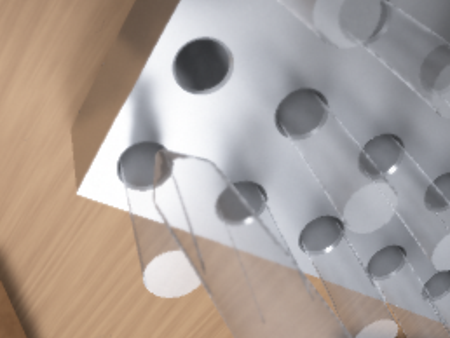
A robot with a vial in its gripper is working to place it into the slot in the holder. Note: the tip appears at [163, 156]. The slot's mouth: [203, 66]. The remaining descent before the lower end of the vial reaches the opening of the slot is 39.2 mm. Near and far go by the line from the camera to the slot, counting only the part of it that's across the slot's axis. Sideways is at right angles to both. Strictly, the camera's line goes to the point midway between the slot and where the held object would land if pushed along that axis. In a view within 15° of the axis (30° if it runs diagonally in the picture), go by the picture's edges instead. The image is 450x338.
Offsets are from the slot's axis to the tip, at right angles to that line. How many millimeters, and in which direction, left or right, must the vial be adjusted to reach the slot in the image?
16 mm, right
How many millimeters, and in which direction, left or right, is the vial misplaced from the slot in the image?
16 mm, left
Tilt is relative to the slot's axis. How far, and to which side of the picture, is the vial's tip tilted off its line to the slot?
10.3° to the left
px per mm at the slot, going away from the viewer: 3.6
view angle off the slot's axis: 26.4°
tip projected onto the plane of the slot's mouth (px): [135, 76]
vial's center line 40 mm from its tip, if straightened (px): [209, 299]
